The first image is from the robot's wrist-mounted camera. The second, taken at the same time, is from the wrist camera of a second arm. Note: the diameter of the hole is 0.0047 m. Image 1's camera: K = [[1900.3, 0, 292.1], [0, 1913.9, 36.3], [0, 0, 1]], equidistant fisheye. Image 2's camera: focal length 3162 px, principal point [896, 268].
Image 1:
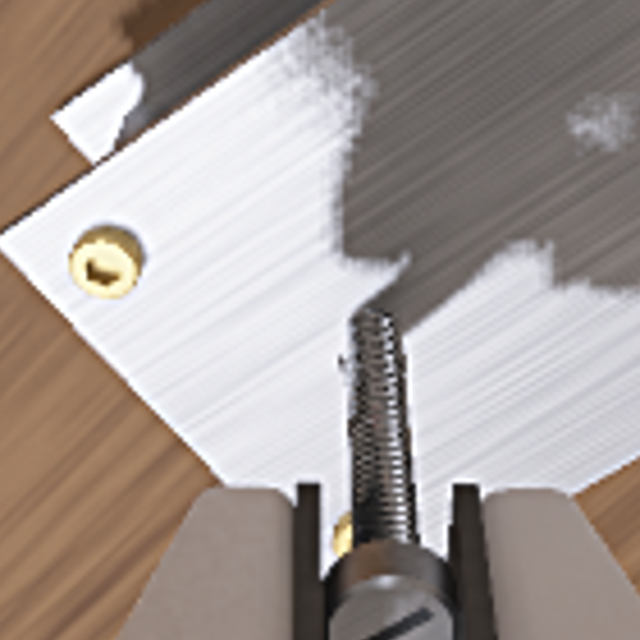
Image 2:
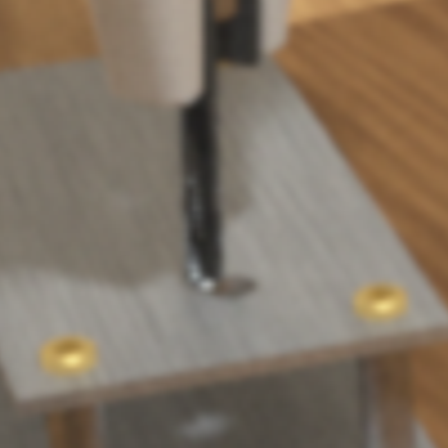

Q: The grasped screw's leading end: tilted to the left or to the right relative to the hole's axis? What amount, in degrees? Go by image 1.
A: Left, 6 degrees
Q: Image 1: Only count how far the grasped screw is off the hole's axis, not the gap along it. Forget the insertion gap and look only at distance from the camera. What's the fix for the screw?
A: Move it away from the camera.
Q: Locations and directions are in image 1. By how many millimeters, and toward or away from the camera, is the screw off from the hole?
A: 2.8 mm toward the camera.
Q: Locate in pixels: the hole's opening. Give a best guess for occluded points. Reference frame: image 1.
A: [373, 362]
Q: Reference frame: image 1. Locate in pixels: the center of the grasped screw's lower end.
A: [373, 331]
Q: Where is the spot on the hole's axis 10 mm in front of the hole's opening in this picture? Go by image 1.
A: [362, 451]
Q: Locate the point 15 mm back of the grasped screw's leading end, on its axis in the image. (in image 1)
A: [381, 469]
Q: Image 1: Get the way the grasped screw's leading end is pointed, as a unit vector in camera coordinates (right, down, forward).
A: [0.00, -0.42, 0.91]
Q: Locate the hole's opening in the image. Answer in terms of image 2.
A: [231, 286]
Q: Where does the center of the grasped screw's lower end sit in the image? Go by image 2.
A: [204, 280]
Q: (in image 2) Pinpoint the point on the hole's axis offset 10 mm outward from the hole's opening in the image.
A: [223, 189]
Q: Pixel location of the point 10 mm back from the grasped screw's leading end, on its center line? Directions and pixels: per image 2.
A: [200, 179]
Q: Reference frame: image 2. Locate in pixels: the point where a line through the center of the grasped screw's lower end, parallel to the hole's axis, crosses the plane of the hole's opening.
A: [204, 283]
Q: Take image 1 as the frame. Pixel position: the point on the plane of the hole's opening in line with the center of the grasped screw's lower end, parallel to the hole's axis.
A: [373, 328]
